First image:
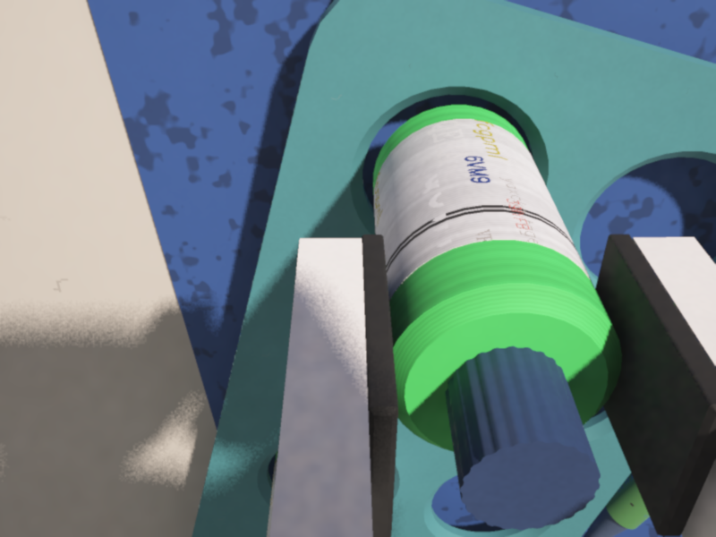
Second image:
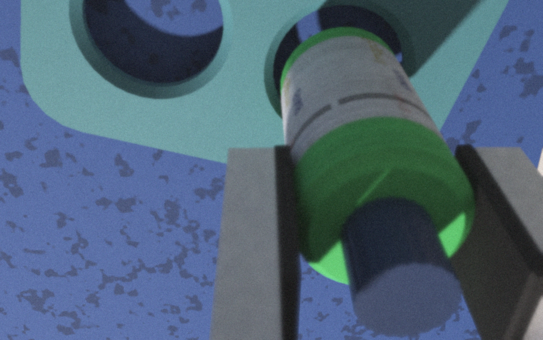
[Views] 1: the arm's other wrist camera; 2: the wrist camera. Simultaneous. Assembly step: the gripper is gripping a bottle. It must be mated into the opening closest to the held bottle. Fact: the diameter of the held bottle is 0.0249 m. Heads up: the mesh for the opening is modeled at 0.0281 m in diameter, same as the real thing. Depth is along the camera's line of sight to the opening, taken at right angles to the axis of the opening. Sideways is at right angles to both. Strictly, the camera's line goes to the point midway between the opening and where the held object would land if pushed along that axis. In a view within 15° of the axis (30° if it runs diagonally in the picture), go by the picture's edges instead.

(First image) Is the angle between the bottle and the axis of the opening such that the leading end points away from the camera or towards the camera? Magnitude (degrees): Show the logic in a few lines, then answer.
If it were straight, the bottle would be seen about 28° from end-on
It's seen about 28° from end-on
Its tail end leans 28 - 28 = 0°
Answer: 0 deg
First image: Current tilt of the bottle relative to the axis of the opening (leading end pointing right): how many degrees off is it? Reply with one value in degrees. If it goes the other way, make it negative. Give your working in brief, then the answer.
Leading end at (450,174)
50 mm back along its center line: (508,402)
If it were straight, that would be at (508,402)
The difference has a component of 0.1 px left
At about 9.98 px/mm, that's 0.1 / 9.98 = 0.0 mm
Its tail end leans asin(0.0 / 50) = 0° that way
Answer: 0
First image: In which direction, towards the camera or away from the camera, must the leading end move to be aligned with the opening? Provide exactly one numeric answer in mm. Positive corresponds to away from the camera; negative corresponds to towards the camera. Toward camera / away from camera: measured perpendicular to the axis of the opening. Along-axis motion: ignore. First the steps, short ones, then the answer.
The first image: leading end at (450,174), opening at (448,182)
The second image: leading end at (338,81), opening at (339,74)
Let g be the gap along the axis, d the offset away from the first image's camera, and s the offset to the right in the first image
s ≈ 0.5 mm
In the first image it looks -1.2 mm out along the axis: 0.49 g + 0.87 d = -1.2
In the second image it looks 1.3 mm out along the axis: 0.42 g - 0.9 d - 0.06 s = 1.3
Solving: g = 0.1 mm, d = -1.4 mm
Answer: +1.4
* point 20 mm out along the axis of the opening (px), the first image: (465,250)
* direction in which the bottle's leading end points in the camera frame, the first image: [-0.01, -0.57, 0.82]
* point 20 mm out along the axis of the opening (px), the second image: (354,120)
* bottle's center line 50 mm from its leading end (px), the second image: (388,240)
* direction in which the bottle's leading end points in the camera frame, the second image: [-0.02, -0.56, 0.83]
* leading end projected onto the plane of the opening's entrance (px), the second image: (338,81)
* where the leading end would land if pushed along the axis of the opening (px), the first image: (450,173)
